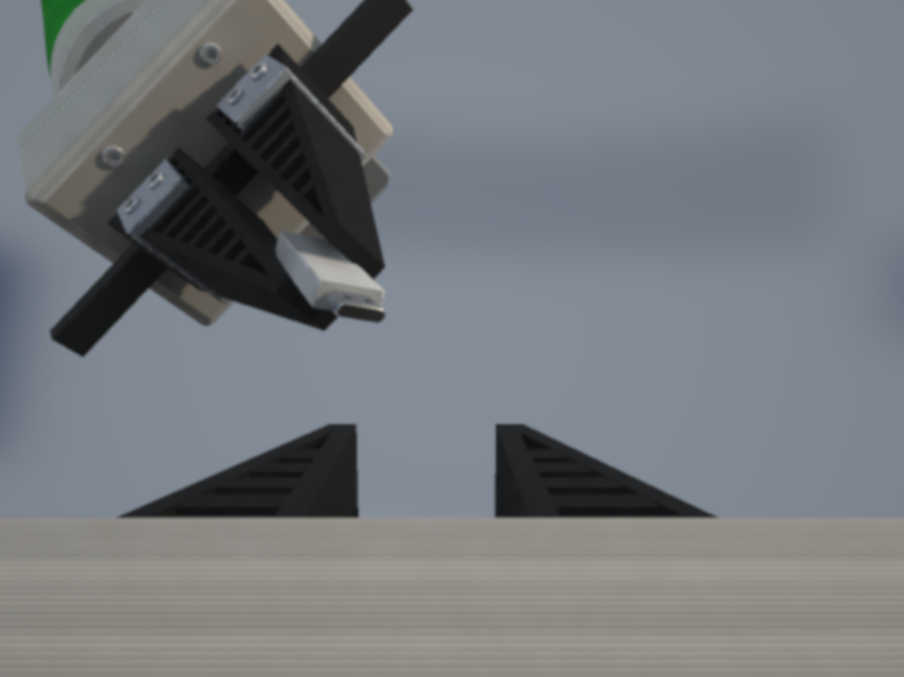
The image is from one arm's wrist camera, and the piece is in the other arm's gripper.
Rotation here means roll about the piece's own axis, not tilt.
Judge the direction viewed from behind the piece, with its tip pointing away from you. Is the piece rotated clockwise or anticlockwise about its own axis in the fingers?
Clockwise
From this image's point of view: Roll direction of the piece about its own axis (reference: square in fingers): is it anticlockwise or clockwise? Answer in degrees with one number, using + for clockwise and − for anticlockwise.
-30
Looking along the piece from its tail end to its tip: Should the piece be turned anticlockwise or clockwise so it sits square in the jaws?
Anticlockwise
